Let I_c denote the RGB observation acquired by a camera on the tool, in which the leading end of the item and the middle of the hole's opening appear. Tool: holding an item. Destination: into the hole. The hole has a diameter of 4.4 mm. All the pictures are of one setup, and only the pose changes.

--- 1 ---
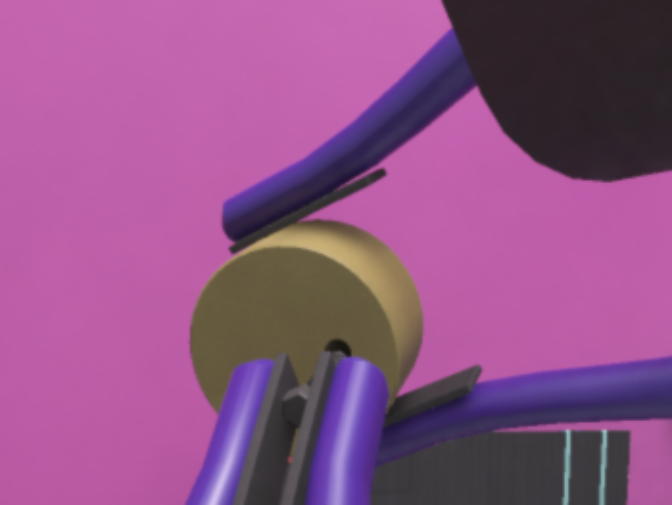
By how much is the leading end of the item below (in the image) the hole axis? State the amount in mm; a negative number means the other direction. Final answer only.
-0.1

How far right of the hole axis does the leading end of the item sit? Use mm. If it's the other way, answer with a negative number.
+1.2
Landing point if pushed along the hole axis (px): (345, 351)
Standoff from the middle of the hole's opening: 3.9 mm

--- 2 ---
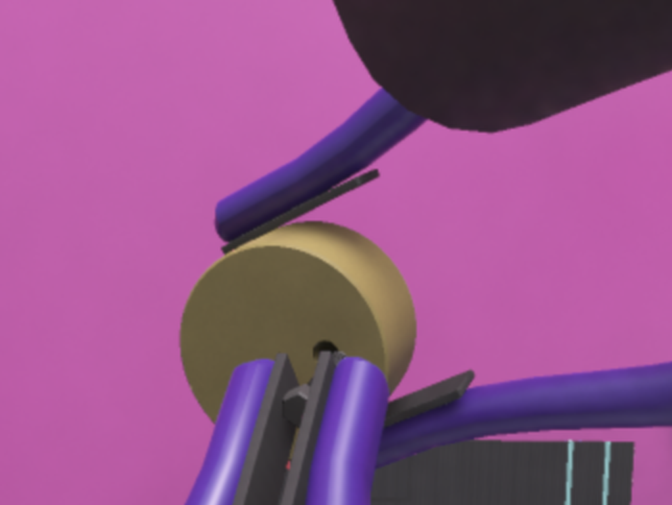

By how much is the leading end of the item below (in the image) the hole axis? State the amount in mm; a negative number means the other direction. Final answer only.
+0.4

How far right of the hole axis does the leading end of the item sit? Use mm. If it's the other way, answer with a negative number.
+2.8
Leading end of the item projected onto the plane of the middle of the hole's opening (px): (343, 356)
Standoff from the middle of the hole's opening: 2.0 mm

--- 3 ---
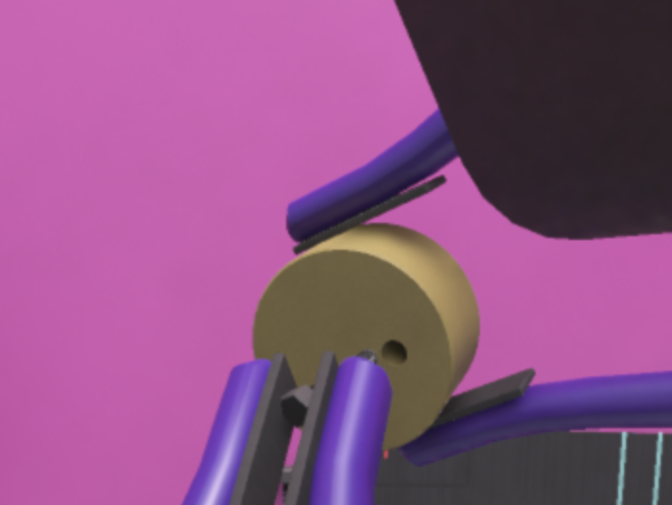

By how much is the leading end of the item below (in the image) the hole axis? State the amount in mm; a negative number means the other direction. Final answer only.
-3.1

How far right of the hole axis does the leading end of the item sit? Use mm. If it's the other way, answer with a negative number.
0.0
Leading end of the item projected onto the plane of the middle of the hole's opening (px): (392, 334)
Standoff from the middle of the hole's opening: 10.9 mm

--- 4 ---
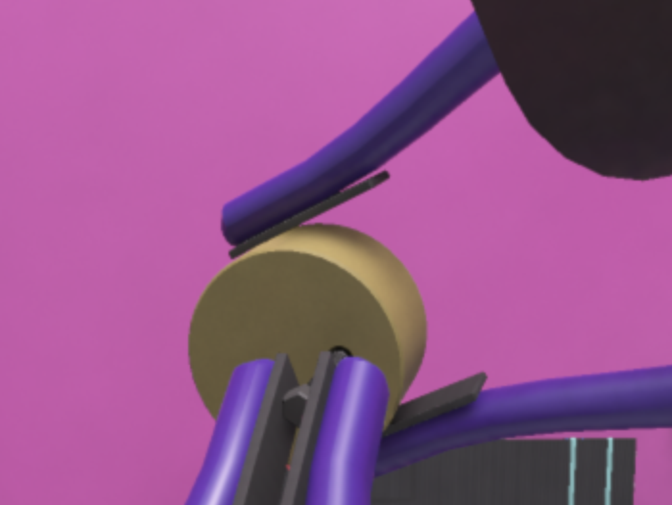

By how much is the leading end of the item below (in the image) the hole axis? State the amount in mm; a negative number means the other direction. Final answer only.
0.0

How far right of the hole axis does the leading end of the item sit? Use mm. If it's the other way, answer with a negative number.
+0.1
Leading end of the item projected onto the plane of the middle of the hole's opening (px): (340, 359)
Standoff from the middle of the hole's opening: 0.5 mm

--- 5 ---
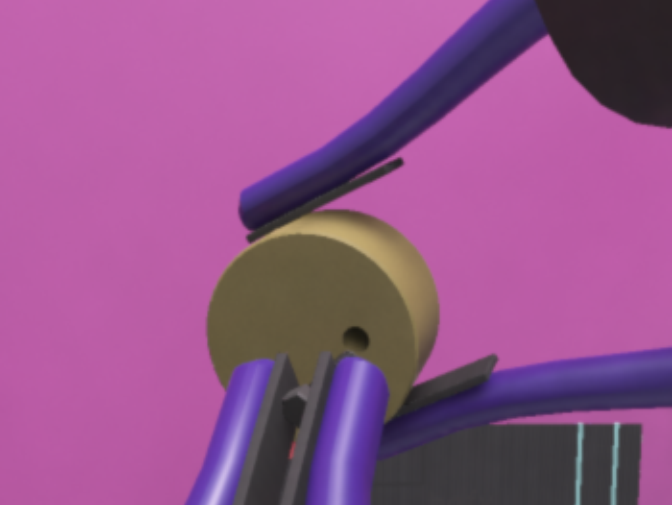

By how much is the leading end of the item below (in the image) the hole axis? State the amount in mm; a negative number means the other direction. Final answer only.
+1.3

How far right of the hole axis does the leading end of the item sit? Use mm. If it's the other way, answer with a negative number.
+0.3
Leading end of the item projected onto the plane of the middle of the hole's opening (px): (358, 348)
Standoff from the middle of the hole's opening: 5.4 mm

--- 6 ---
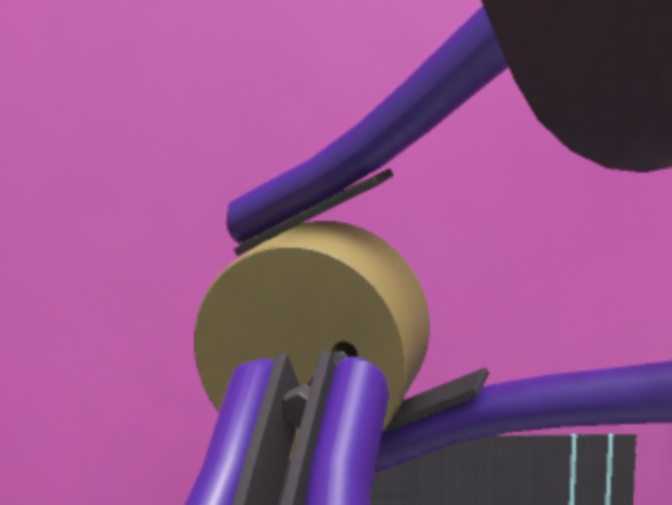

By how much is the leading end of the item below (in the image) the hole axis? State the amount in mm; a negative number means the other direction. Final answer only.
0.0

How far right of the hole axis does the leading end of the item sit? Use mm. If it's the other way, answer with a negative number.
0.0
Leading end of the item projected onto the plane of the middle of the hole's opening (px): (344, 354)
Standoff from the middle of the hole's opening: 2.6 mm

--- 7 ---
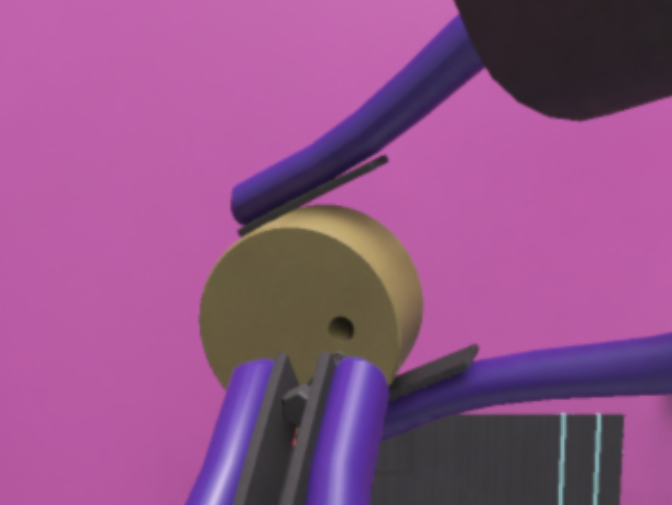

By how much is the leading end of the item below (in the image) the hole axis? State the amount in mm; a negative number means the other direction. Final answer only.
+1.4

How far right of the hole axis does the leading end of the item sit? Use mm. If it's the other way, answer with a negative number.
+2.8
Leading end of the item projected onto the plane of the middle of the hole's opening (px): (359, 337)
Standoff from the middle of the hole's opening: 11.3 mm

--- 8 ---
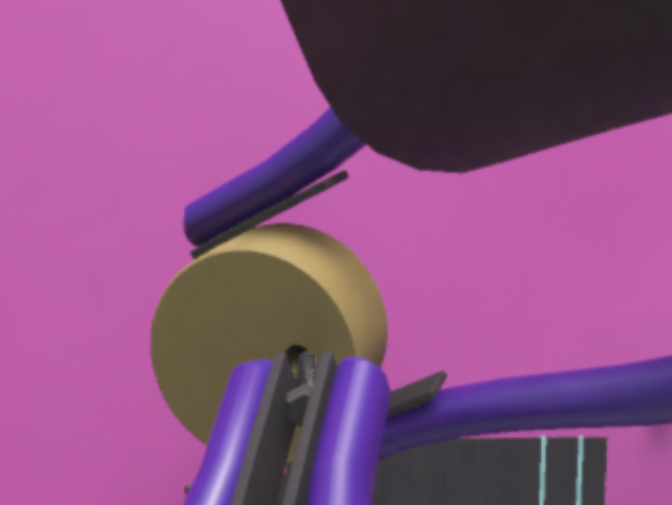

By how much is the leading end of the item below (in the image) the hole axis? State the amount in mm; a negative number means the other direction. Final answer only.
+0.2

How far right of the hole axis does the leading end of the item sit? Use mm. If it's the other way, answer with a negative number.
+1.8
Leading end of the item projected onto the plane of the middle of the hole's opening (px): (308, 359)
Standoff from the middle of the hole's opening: 0.5 mm
